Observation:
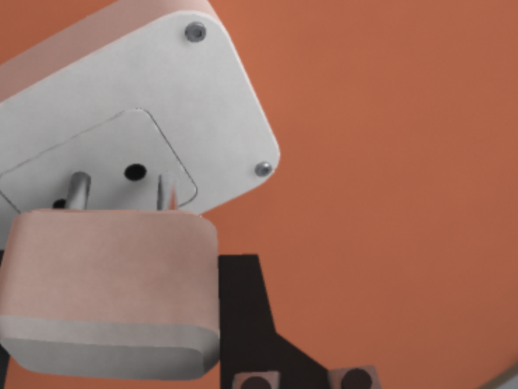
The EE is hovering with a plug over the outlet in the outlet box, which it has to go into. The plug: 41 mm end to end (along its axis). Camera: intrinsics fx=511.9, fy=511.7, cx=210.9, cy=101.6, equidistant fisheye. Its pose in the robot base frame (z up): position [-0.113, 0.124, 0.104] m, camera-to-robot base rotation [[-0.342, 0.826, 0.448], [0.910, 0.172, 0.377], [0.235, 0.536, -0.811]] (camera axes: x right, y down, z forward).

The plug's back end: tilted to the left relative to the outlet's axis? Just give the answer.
yes
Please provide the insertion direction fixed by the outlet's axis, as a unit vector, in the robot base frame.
[0.00, 0.00, -1.00]
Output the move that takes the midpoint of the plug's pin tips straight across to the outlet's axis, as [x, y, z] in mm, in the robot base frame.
[7.1, -4.1, 0.0]
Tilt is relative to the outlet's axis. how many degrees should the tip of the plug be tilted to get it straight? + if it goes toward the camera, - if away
-8°
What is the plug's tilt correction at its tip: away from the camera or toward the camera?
The tip needs 8° away from the camera.
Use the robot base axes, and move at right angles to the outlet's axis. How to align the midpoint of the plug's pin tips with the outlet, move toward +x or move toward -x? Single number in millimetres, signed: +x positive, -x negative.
7.1
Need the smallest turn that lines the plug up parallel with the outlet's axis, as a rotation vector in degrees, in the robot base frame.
[-9, -12, 0]
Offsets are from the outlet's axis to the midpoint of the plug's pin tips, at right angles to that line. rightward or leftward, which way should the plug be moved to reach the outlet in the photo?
leftward
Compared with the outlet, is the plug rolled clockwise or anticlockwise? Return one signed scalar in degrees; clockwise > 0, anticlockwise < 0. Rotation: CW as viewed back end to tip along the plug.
21
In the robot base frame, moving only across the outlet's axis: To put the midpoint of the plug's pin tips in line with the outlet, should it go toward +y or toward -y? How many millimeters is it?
4.1 mm -y
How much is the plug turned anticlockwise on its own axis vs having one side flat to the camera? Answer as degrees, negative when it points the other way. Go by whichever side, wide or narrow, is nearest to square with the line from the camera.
13
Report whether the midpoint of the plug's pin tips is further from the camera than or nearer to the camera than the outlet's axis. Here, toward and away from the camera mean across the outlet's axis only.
nearer
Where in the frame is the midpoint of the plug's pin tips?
(124, 176)
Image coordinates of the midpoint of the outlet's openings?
(98, 190)
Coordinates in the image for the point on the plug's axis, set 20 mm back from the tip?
(114, 256)
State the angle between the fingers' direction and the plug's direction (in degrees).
0
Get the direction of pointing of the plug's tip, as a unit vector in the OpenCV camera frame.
[-0.01, -0.66, 0.75]
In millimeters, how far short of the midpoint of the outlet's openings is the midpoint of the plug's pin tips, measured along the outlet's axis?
2.7 mm
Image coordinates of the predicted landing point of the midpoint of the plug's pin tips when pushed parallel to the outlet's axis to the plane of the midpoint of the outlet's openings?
(123, 168)
